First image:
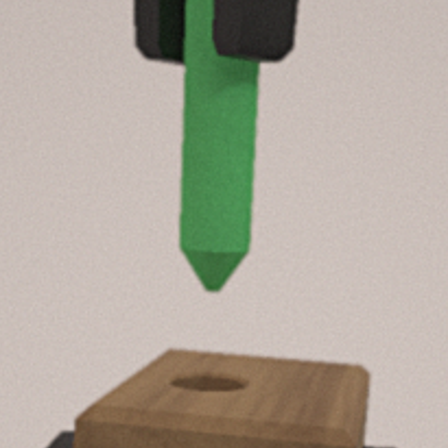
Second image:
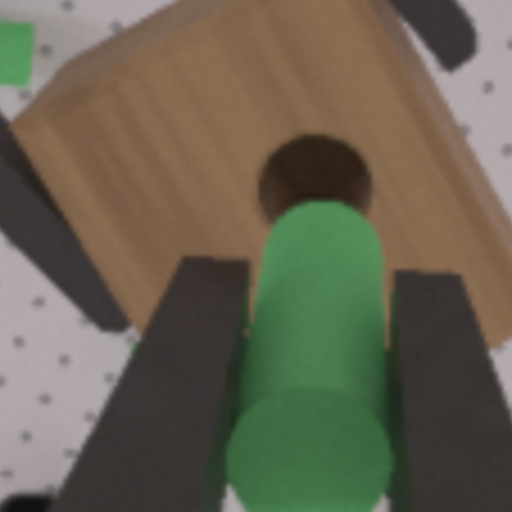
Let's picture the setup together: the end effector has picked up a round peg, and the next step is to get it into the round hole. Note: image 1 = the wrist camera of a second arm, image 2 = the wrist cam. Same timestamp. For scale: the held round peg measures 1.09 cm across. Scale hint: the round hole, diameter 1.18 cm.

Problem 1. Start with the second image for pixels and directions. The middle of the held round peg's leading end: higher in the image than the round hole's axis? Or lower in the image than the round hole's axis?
lower

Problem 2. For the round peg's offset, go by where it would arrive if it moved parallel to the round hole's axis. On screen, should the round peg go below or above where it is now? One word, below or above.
above

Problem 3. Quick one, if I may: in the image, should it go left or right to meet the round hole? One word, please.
left

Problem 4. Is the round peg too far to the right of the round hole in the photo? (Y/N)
Y
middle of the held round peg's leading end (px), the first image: [212, 291]
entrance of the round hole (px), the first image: [208, 381]
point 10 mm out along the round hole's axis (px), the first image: [211, 318]
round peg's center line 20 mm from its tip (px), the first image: [218, 156]
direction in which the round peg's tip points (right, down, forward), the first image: [-0.05, 0.97, 0.25]
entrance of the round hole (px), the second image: [315, 191]
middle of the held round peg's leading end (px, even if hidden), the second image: [324, 239]
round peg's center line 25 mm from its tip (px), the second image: [318, 319]
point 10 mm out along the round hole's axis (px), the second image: [313, 215]
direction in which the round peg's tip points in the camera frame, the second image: [-0.01, -0.25, 0.97]
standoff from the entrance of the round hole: 1.39 cm
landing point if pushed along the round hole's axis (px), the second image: [326, 204]
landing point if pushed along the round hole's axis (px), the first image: [209, 378]
